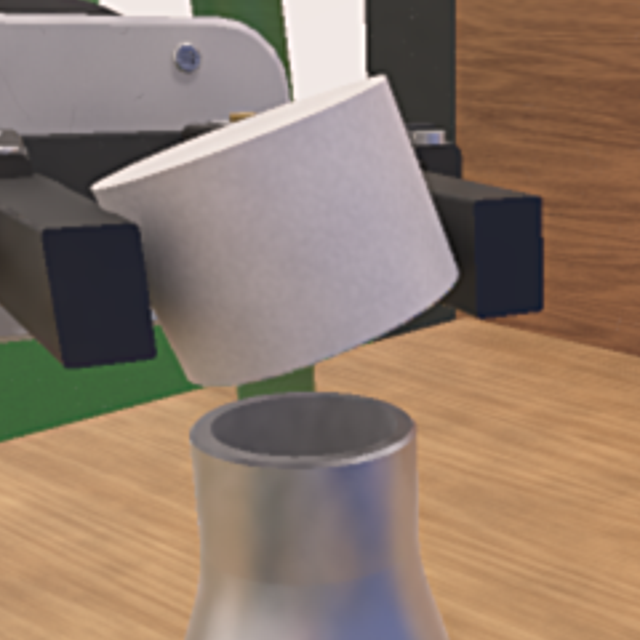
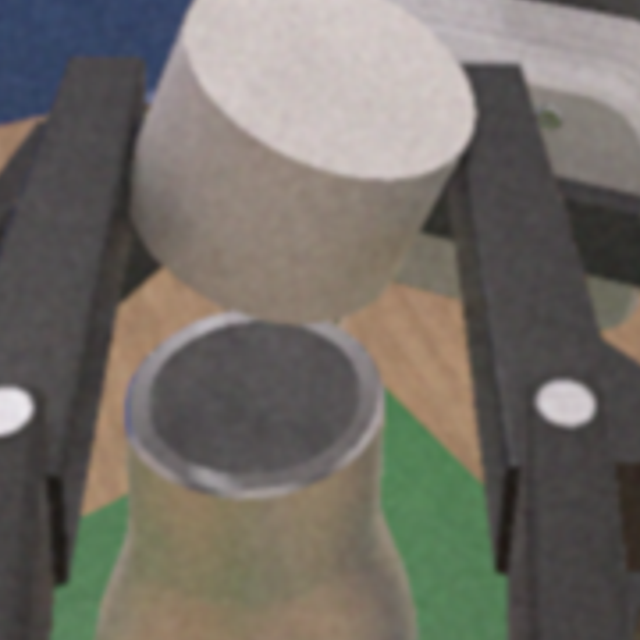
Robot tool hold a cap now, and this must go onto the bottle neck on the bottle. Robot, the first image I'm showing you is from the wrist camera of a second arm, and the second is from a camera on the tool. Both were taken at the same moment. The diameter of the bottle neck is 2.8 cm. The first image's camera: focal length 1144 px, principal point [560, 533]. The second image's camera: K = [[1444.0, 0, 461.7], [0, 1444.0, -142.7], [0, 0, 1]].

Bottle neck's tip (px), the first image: [305, 424]
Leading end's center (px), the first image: [324, 322]
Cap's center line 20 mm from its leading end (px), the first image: [246, 145]
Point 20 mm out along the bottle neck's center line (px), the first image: [296, 263]
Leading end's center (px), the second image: [266, 209]
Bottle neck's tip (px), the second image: [255, 392]
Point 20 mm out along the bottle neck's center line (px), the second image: [254, 241]
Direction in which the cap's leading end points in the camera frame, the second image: [-0.38, 0.81, 0.45]
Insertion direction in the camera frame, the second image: [-0.05, 0.92, 0.39]
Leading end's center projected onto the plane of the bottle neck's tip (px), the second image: [267, 321]
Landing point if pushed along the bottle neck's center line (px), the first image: [330, 454]
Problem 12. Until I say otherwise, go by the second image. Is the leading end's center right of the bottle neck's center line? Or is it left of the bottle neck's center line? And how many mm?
Right, 1.4 mm
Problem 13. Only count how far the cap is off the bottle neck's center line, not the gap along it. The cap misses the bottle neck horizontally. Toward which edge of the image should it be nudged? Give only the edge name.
left
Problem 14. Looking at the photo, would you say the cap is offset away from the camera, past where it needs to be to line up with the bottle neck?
Yes
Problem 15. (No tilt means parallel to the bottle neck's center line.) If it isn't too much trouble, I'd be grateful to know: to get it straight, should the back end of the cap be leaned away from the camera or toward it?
Away
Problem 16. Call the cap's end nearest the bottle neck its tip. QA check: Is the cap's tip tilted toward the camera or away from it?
The tip is tilted 9° away from the camera.
